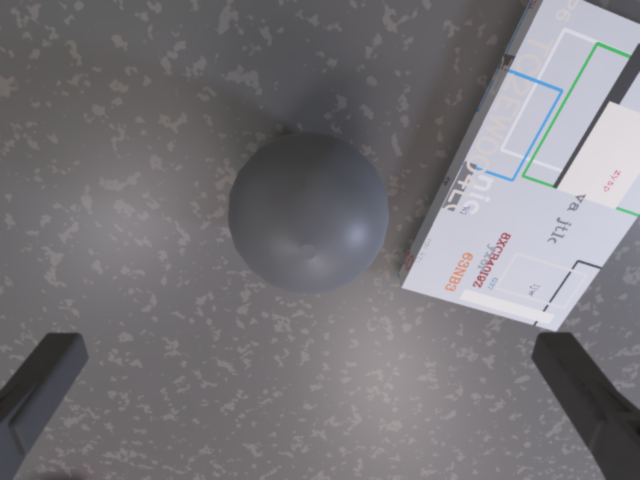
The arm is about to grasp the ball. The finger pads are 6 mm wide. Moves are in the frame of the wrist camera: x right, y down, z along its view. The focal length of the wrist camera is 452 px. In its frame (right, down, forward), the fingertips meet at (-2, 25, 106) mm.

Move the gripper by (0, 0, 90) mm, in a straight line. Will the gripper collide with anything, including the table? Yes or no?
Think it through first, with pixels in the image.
Path of the gripper's tip: (311, 345) to (316, 297)
Height above the table: 140 mm to 60 mm
Nothing is in the way.
Answer: No
